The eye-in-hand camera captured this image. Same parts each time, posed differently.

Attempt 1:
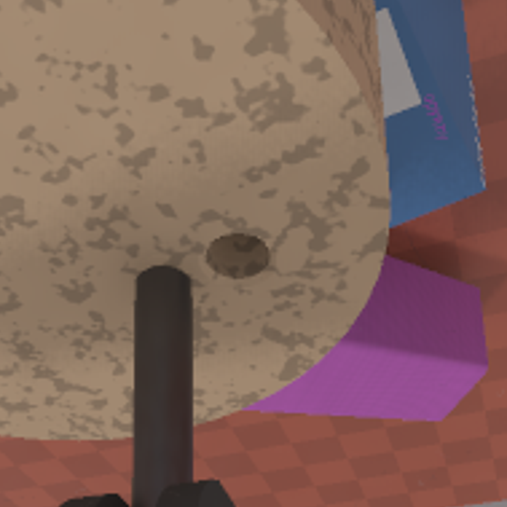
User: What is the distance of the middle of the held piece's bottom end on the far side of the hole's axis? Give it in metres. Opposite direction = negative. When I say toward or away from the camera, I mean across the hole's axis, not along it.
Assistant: +0.003
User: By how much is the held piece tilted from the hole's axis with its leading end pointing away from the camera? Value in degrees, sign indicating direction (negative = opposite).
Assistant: -5
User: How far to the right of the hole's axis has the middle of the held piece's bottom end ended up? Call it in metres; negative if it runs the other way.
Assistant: -0.009
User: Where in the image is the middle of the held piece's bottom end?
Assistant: (163, 278)
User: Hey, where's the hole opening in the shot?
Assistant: (238, 261)

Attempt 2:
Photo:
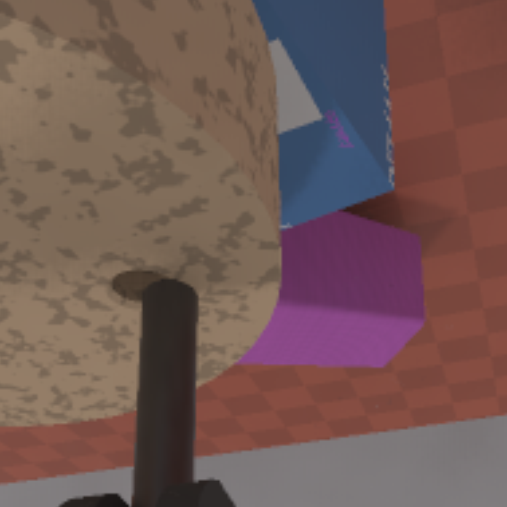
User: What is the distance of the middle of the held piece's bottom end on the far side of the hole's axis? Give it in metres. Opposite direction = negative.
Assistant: -0.002
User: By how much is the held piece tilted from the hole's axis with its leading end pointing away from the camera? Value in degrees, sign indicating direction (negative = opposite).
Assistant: +8
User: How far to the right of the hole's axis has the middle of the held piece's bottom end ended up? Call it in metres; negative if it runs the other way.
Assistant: +0.004
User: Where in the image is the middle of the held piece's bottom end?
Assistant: (170, 292)
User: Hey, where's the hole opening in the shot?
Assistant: (142, 291)

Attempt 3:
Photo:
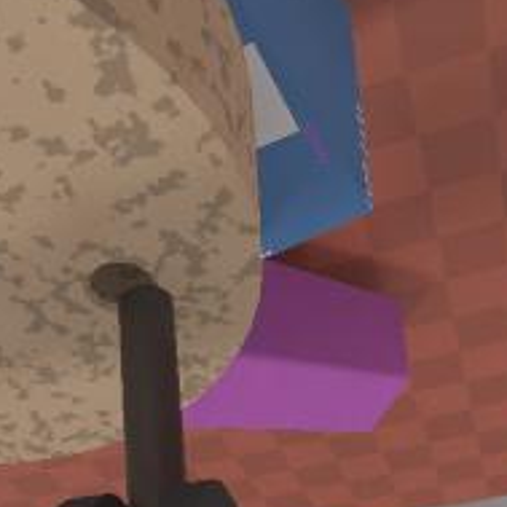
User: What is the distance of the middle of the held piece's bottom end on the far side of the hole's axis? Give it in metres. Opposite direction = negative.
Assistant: +0.001
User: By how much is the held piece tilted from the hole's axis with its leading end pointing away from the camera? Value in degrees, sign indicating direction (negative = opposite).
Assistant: +1
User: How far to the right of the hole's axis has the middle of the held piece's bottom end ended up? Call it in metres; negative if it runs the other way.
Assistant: +0.003
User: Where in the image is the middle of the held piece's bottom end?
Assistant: (145, 298)
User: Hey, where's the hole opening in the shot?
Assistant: (121, 288)

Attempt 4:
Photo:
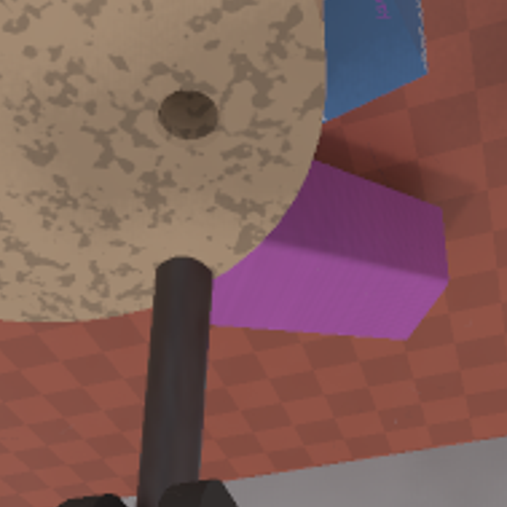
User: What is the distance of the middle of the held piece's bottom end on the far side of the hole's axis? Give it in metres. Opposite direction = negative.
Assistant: 0.000
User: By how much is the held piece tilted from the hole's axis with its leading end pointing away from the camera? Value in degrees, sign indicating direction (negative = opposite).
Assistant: -9
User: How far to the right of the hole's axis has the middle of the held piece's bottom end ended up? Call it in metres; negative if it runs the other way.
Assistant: 0.000
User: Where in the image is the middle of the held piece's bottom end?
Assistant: (185, 268)
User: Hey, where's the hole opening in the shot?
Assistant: (188, 119)

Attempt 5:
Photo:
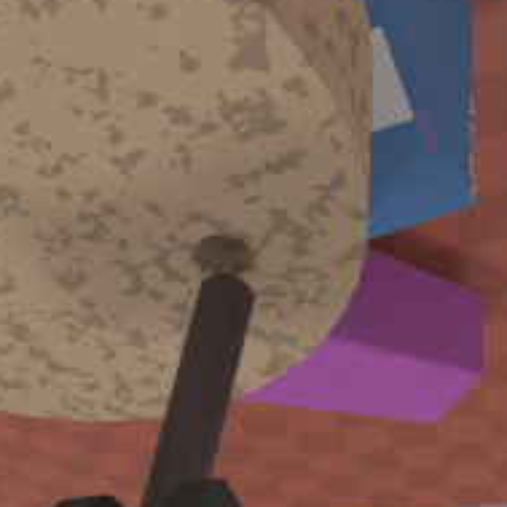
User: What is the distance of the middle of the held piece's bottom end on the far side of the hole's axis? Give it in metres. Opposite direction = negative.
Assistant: -0.001
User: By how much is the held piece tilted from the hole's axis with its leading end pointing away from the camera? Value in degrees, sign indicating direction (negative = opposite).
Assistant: -2
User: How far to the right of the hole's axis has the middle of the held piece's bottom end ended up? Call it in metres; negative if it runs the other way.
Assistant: +0.001
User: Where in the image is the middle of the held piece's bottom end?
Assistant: (228, 288)
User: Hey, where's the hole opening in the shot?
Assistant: (223, 261)

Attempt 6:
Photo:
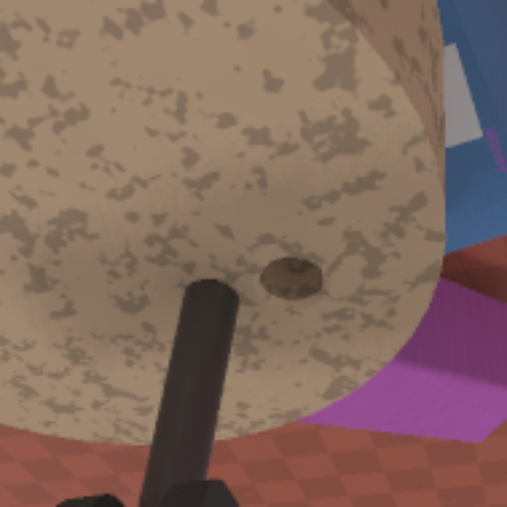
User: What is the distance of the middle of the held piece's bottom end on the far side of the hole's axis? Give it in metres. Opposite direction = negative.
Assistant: +0.003
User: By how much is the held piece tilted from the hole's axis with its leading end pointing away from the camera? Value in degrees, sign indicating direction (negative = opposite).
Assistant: 0
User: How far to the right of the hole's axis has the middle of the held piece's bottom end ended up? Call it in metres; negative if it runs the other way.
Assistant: -0.010
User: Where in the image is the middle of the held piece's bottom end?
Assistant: (213, 293)
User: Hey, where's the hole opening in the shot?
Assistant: (291, 284)

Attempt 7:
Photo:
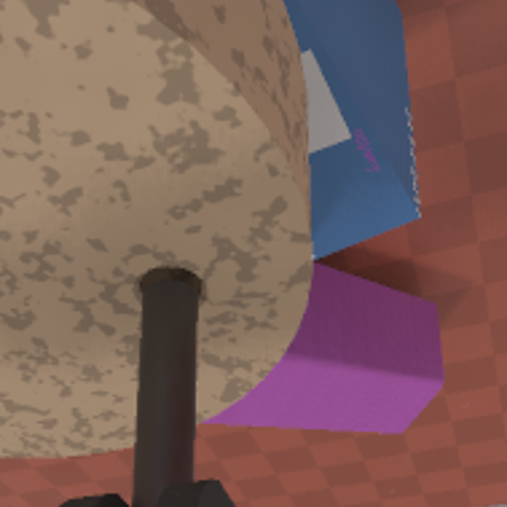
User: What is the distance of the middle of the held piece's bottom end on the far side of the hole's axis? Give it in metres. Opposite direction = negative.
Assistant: 0.000
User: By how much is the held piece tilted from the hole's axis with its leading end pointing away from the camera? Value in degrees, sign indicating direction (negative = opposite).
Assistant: 0
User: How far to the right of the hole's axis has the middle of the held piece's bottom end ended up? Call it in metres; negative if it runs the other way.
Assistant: 0.000
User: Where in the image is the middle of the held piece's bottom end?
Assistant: (170, 292)
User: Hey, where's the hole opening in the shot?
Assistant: (170, 291)

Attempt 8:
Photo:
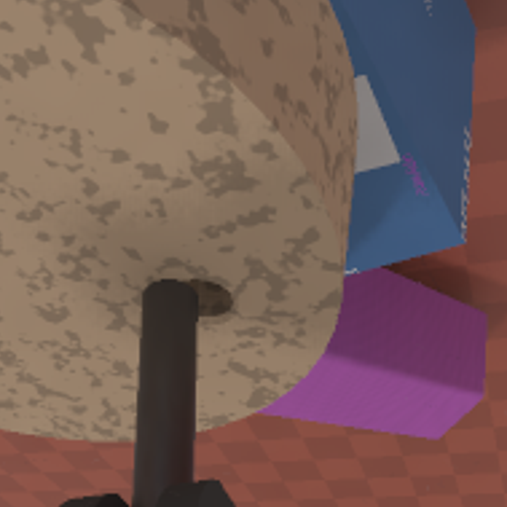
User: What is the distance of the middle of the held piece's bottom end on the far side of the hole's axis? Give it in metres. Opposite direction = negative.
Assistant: -0.002
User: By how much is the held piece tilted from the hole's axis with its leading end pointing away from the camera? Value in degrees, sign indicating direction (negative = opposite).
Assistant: +4
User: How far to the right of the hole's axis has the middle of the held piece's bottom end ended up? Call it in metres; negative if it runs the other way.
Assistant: -0.004
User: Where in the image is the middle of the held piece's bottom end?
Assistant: (170, 292)
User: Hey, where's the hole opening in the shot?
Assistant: (201, 303)
